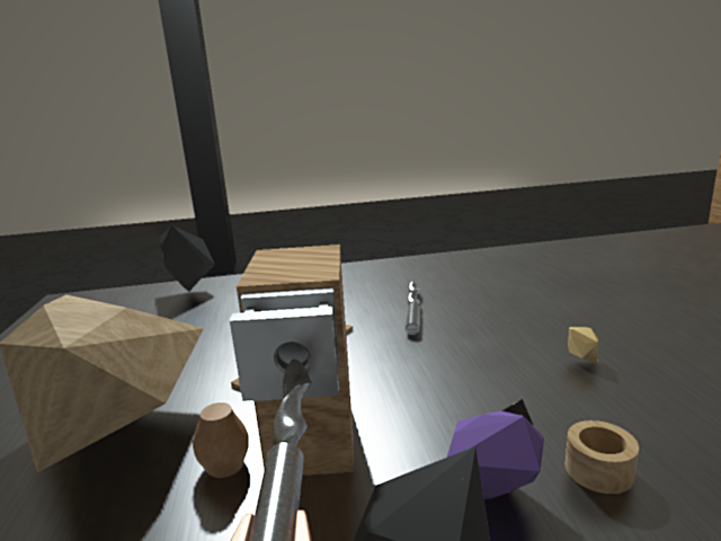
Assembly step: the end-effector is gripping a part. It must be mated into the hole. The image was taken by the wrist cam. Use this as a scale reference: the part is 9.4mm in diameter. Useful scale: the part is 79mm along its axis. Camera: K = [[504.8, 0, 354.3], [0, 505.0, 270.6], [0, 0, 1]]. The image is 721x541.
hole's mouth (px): (292, 358)
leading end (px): (299, 370)
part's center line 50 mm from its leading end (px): (282, 473)
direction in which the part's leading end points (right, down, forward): [-0.02, -0.32, 0.95]
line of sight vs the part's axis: 30°
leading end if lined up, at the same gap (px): (291, 360)
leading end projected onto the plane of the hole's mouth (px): (299, 367)
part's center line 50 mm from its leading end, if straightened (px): (282, 474)

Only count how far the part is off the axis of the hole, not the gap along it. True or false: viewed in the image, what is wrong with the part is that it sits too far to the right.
True

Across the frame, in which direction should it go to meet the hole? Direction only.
left

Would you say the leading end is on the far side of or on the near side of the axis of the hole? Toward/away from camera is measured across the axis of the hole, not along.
far side
